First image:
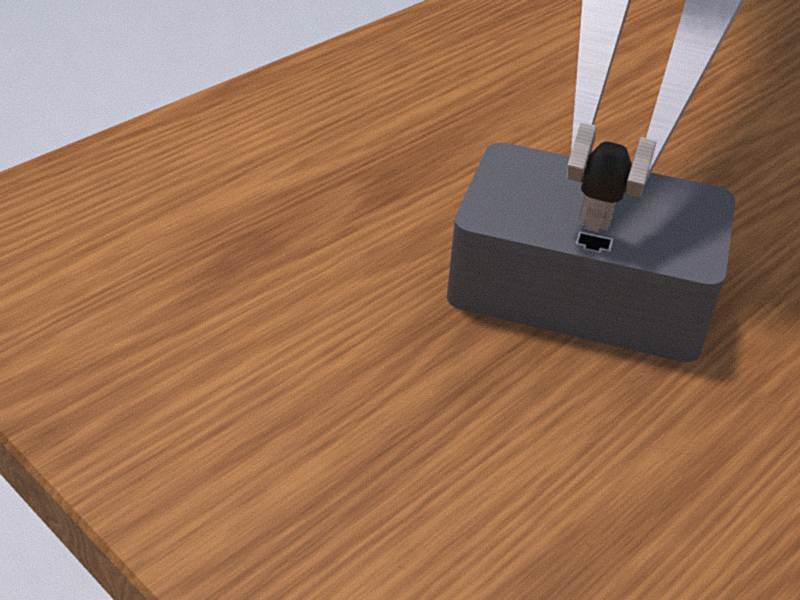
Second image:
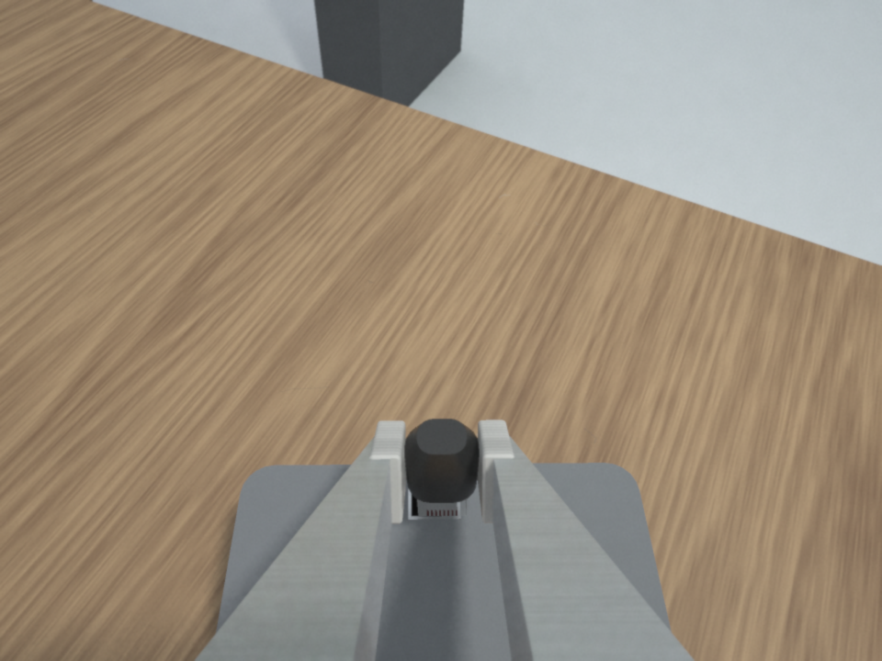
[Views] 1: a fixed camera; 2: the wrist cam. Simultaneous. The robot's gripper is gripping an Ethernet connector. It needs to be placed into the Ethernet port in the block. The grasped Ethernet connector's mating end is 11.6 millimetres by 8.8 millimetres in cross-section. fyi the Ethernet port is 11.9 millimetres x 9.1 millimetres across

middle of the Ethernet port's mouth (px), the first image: [594, 241]
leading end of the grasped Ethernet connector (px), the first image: [594, 222]
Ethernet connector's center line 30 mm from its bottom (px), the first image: [610, 158]
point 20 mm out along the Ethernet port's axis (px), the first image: [603, 198]
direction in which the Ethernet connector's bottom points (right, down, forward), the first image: [-0.08, 0.73, 0.68]
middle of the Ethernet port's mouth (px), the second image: [434, 503]
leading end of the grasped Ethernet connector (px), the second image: [442, 503]
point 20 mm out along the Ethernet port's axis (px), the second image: [436, 470]
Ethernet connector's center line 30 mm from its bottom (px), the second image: [441, 445]
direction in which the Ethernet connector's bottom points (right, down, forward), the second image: [0.00, 0.62, 0.78]
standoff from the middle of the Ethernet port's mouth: 7 mm
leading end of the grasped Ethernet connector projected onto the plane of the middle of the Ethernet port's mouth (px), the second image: [441, 513]
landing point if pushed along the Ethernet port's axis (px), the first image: [591, 236]
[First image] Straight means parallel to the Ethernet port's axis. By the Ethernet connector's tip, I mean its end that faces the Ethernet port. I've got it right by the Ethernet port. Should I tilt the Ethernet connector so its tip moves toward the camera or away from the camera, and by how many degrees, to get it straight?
Tip toward the camera, 1.6°
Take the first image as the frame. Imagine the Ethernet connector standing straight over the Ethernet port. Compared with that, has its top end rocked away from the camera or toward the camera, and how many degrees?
Toward the camera, 1.6 degrees.
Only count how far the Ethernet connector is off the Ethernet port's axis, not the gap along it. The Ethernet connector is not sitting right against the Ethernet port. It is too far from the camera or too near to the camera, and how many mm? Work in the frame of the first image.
Too far from the camera, by 3 mm.
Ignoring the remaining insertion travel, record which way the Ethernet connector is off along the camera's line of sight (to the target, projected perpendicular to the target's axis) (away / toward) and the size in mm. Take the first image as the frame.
Away, 3 mm
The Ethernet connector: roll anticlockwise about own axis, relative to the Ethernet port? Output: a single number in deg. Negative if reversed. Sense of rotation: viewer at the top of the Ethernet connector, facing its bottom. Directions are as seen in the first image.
-1.2
